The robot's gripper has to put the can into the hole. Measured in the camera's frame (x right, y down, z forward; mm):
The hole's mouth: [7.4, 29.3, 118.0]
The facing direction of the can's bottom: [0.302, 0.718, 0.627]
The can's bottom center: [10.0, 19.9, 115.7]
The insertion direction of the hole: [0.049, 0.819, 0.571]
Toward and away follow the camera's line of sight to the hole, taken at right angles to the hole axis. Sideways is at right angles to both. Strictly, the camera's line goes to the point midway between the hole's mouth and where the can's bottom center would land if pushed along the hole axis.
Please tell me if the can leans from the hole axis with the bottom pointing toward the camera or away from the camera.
Away
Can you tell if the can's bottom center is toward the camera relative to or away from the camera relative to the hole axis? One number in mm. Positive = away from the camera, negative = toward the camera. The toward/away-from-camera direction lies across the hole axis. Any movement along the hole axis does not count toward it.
+3.7
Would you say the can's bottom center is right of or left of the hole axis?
Right
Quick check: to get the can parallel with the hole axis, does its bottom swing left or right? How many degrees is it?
Left, 14°
